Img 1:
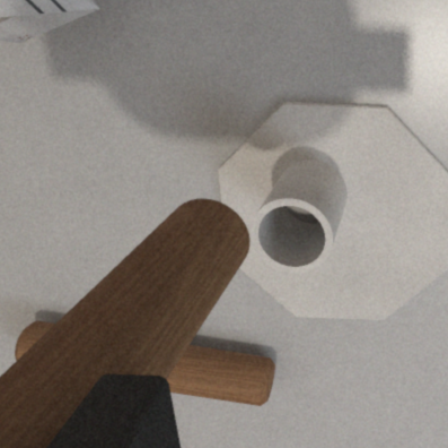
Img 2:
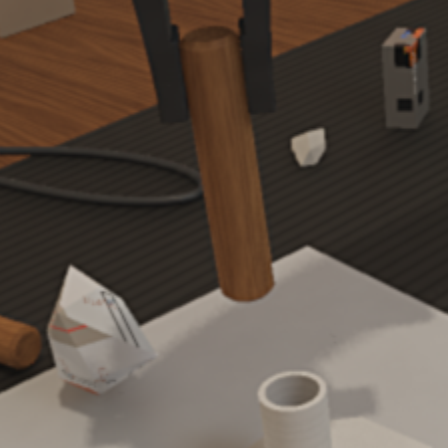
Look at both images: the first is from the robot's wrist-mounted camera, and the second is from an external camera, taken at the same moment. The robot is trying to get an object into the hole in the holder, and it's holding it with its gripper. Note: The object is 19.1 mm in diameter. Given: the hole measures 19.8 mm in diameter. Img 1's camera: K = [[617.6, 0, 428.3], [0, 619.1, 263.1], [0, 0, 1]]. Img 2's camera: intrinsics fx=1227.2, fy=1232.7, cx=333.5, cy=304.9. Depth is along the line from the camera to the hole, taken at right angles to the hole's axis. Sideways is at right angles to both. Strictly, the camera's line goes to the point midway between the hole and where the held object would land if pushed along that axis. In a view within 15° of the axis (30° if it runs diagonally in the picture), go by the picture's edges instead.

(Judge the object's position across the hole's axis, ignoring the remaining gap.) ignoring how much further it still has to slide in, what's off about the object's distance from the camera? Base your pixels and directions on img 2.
it's too far
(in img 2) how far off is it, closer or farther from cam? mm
farther, 16 mm
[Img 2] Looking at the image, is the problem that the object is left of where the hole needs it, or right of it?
It's left of it.
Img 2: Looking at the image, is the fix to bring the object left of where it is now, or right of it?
The fix is to bring it right.
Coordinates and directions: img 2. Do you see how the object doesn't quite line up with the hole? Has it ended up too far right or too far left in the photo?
It's ended up too far left.
